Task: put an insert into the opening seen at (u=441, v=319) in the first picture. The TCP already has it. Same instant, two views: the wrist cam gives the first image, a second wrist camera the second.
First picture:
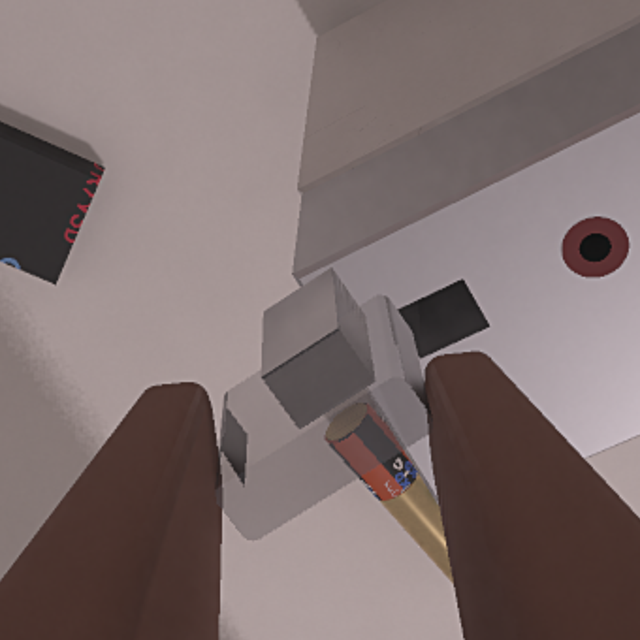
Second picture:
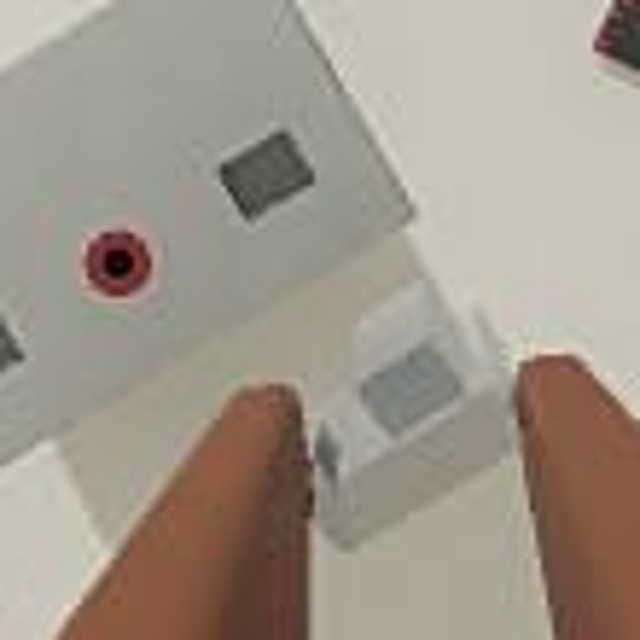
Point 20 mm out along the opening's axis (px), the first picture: [445, 407]
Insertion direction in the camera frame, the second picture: [-0.09, -0.20, 0.97]
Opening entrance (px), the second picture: [266, 175]

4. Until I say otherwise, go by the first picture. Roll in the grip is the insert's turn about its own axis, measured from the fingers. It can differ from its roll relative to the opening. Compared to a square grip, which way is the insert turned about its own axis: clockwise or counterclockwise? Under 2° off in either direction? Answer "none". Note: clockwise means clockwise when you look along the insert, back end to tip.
Counterclockwise

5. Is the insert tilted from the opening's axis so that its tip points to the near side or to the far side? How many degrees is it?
11° to the far side

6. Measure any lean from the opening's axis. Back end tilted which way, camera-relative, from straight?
Toward the camera.
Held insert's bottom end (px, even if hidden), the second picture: [406, 322]
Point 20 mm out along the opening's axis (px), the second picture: [265, 182]
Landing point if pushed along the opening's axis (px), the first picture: [323, 207]

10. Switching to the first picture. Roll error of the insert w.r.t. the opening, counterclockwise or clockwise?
Counterclockwise

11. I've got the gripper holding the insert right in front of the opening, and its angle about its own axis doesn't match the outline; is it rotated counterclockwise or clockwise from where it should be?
It's rotated 4° counterclockwise from where it should be.
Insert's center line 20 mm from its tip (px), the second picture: [410, 392]
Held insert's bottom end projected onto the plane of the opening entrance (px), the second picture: [388, 294]
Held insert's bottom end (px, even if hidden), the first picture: [314, 312]
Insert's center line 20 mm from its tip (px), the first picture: [318, 380]
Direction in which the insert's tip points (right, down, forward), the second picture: [-0.03, -0.38, 0.92]

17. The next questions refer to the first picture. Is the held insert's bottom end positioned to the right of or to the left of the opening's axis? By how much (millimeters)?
13.9 mm left

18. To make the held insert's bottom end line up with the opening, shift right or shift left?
Right

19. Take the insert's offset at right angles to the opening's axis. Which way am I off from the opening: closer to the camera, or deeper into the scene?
Closer to the camera.

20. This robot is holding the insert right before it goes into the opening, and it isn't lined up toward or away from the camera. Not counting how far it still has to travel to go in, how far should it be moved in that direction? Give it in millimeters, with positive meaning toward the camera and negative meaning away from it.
-14.3 mm

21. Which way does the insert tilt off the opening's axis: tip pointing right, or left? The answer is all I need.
Left

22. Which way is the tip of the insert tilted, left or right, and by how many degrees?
Left, 4 degrees

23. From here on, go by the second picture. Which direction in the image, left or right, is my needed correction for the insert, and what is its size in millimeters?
Left, 14.1 mm

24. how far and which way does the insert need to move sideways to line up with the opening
14.1 mm left
